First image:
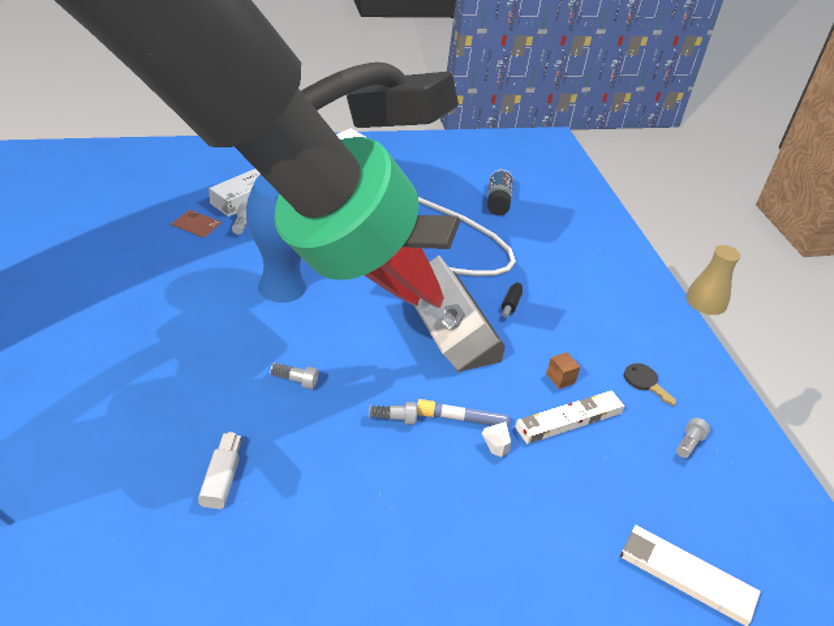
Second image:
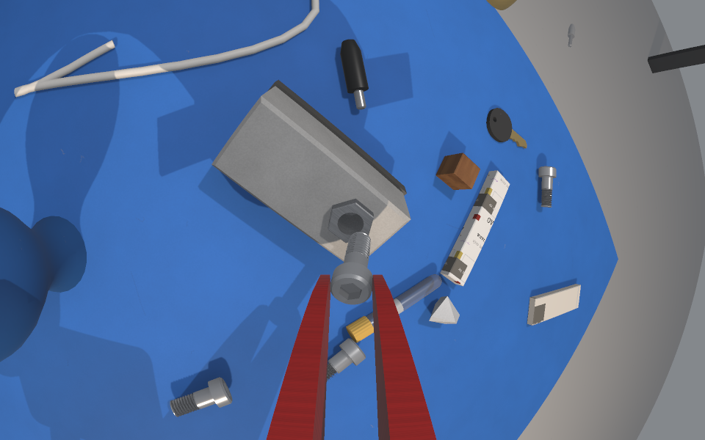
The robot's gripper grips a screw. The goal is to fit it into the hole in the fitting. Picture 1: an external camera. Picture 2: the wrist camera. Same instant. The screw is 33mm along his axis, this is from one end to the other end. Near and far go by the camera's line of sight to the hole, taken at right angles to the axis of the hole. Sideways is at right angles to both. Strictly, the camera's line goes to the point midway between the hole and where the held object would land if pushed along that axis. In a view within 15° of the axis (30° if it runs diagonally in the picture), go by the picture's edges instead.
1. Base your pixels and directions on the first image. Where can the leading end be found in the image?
[450, 323]
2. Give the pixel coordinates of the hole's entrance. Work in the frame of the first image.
[450, 315]
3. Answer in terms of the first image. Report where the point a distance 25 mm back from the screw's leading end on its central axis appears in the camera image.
[432, 306]
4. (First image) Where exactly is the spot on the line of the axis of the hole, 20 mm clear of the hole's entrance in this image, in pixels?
[438, 301]
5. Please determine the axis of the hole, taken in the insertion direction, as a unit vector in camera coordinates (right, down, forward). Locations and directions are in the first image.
[0.46, 0.50, 0.74]
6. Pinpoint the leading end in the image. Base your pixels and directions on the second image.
[360, 240]
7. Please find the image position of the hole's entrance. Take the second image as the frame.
[350, 224]
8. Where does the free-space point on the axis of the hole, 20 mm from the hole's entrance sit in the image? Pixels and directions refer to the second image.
[350, 251]
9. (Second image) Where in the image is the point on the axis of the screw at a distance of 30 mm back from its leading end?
[351, 286]
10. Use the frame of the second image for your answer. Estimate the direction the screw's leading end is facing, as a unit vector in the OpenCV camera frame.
[0.13, -0.52, 0.84]
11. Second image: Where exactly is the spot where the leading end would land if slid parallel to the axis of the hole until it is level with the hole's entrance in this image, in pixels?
[360, 238]
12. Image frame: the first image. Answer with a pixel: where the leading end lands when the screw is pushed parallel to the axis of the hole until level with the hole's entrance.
[451, 324]
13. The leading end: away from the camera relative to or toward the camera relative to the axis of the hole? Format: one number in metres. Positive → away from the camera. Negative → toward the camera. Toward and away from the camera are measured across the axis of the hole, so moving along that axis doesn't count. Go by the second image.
0.008
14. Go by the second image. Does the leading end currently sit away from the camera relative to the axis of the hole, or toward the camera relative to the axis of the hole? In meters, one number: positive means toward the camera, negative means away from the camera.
-0.008
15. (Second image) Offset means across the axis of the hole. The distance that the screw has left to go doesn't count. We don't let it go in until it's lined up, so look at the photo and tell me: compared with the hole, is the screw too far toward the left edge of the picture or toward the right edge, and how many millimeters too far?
Toward the right edge, 4 mm
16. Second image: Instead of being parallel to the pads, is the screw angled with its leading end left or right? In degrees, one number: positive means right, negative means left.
8
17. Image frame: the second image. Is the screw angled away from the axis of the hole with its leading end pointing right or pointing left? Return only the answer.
right
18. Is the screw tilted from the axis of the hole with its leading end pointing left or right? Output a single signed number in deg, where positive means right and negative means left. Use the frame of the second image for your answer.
8
